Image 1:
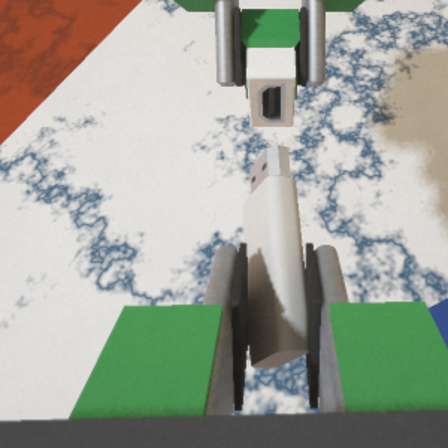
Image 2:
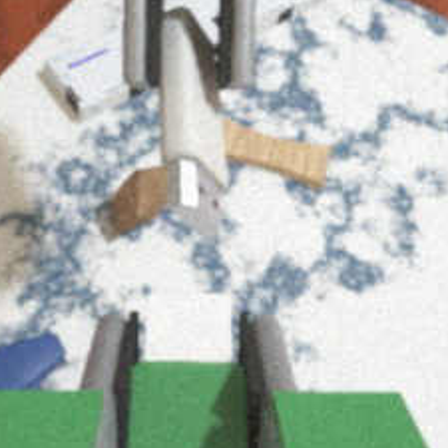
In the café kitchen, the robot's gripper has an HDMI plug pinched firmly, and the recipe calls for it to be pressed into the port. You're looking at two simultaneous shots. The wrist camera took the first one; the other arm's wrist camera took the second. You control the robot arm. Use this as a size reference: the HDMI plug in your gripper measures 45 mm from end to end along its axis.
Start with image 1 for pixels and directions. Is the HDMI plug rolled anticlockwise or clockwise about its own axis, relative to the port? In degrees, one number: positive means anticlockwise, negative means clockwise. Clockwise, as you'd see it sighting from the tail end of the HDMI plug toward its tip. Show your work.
Across its tip, its midline runs from x=257, y=158 to x=274, y=161
Matched to the port, that would run from x=257, y=160 to x=275, y=159
So it's rolled about 26° clockwise
So: -26
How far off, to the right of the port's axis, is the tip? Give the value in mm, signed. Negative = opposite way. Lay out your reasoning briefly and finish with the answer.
Tip at x=266, y=159, port at x=271, y=104
Gap along the axis ≈ 17.3 mm
Pushed straight in, it lands at x=266, y=102
Its miss has a component of 5.5 px to the left
Scale that way ≈ 3.83 px/mm
Offset = 5.5 / 3.83 = 1.4 mm
So: -1.4
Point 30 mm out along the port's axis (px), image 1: x=273, y=209
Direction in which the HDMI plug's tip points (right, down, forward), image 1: [-0.09, -0.81, 0.58]
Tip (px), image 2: x=198, y=222
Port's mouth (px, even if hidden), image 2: x=188, y=318
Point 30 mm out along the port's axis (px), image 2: x=190, y=163
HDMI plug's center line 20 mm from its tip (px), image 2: x=192, y=127
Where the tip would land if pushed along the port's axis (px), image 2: x=197, y=317
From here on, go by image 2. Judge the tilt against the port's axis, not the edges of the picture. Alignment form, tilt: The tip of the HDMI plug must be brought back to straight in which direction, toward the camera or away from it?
The tip must be brought back 2° toward the camera.
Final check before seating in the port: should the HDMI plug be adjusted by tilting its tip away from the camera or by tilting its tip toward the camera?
It should be adjusted by tilting its tip 2° toward the camera.
